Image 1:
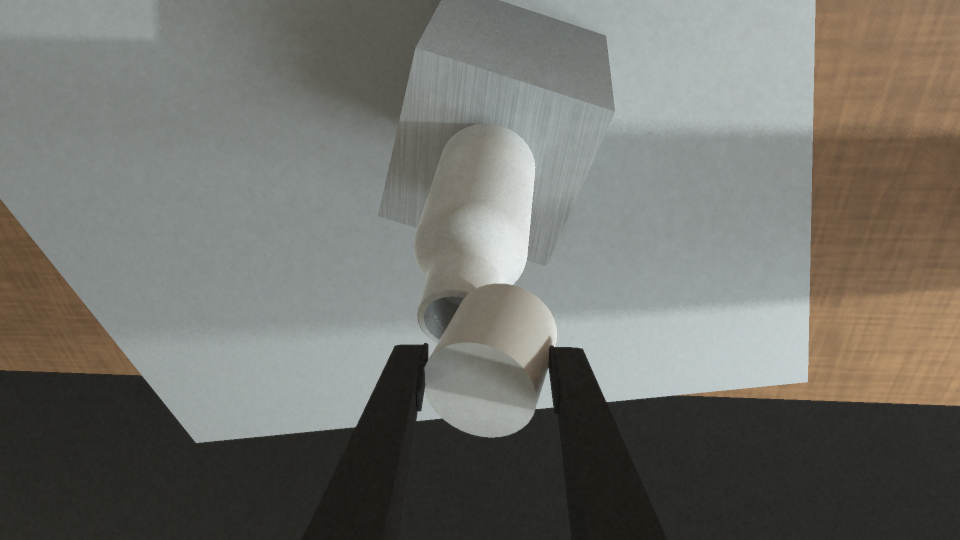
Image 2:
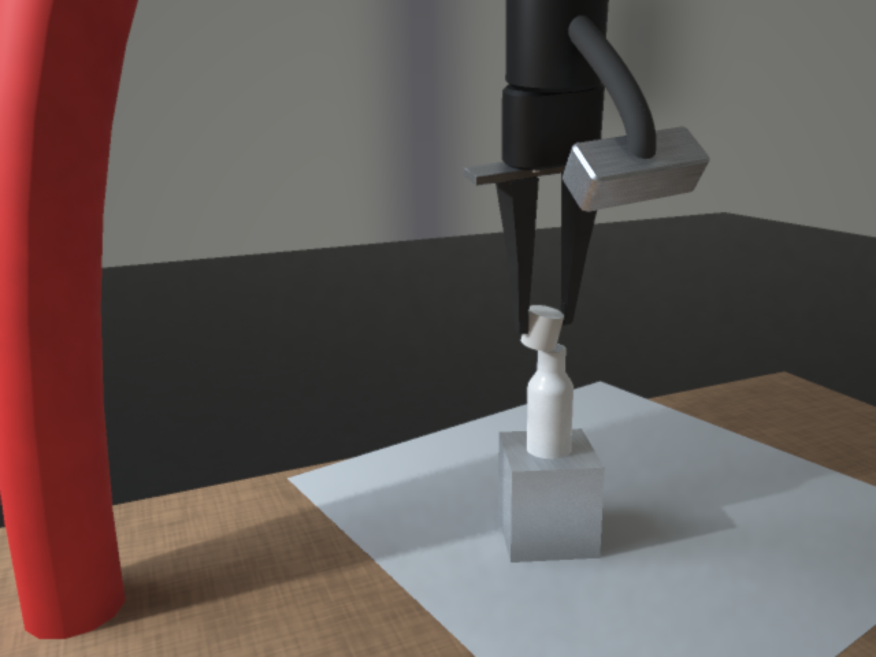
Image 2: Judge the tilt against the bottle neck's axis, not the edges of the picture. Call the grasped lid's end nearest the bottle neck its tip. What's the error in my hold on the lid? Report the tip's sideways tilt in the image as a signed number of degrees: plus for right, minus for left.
-12°

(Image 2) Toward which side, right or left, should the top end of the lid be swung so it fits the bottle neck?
left

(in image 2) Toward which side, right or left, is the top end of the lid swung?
right

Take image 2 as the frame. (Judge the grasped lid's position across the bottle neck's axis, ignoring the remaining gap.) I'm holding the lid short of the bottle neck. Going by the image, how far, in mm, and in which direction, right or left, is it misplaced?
10 mm, left

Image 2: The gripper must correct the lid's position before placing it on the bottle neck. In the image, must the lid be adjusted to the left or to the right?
To the right

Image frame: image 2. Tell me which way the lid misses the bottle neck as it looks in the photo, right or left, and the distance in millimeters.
Left, 10 millimeters

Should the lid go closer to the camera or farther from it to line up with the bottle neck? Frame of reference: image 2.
Farther

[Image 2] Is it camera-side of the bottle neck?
Yes.

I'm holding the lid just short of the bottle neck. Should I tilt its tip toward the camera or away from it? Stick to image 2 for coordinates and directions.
Toward the camera.

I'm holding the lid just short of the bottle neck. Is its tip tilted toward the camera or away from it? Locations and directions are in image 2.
Away from the camera.

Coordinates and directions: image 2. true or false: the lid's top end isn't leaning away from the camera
true
